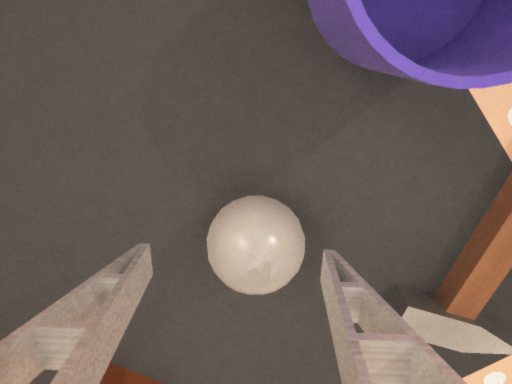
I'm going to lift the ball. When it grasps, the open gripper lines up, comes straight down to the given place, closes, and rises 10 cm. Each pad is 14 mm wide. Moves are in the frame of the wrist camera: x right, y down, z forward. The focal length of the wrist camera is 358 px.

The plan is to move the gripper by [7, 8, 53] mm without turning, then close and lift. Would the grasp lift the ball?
Yes.

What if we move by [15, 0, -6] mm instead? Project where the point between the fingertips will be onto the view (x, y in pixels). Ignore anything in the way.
[277, 265]

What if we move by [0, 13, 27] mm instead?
[239, 278]

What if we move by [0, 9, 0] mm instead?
[236, 286]

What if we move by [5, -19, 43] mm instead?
[250, 206]

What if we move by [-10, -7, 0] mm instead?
[210, 244]

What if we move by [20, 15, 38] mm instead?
[281, 278]
